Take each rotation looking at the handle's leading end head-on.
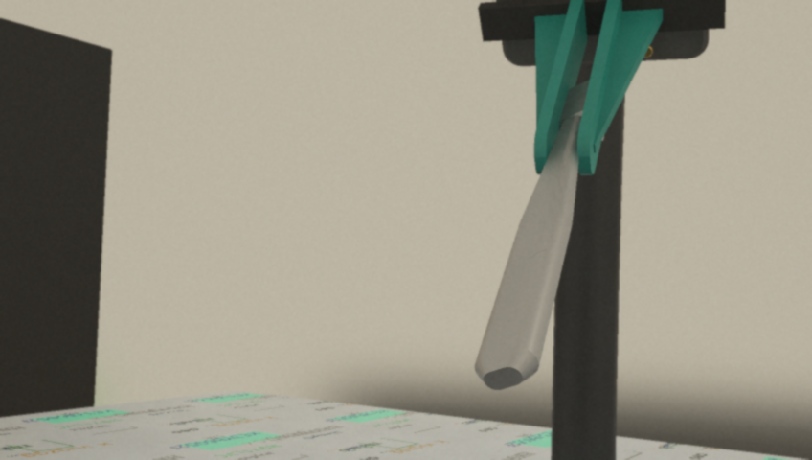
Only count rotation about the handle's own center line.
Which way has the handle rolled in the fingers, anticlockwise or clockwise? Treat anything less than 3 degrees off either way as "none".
Anticlockwise
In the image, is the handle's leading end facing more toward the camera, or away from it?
Toward
